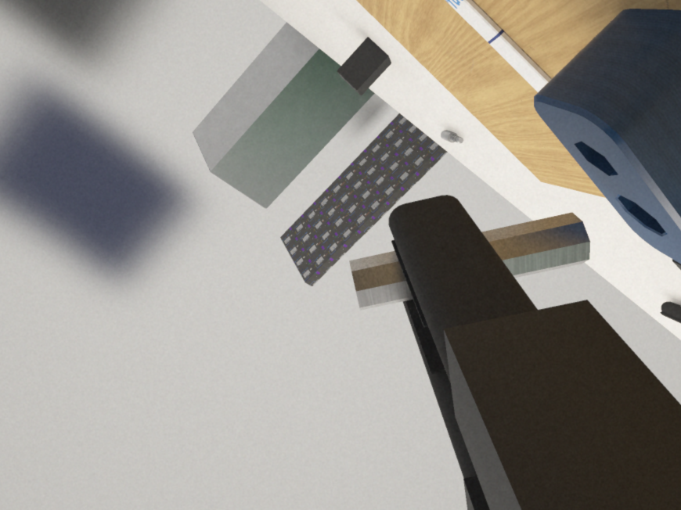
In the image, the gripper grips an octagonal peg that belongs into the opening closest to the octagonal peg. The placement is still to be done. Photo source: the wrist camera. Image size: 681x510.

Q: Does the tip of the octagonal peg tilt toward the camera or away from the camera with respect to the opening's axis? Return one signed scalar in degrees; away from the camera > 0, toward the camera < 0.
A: 20
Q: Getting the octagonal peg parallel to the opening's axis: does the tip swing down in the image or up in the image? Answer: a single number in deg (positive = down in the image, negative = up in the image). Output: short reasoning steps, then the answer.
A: Tip at [577, 238]
50 mm back along its center line: [411, 273]
If it were straight, that would be at [452, 347]
The difference has a component of 78.2 px up in the image
At about 3.32 px/mm, that's 78.2 / 3.32 = 23.6 mm
Its tail end leans asin(23.6 / 50) = 28° that way, so its tip points down in the image
So: -28
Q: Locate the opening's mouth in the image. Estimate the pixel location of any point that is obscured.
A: [640, 215]
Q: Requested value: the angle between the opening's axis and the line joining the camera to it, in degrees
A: 78°
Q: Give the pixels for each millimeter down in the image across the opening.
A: 3.9
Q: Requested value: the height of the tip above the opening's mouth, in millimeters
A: 15.4 mm
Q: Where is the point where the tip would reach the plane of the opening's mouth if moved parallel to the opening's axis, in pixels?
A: [618, 201]
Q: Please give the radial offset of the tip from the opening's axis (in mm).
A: 7.2 mm
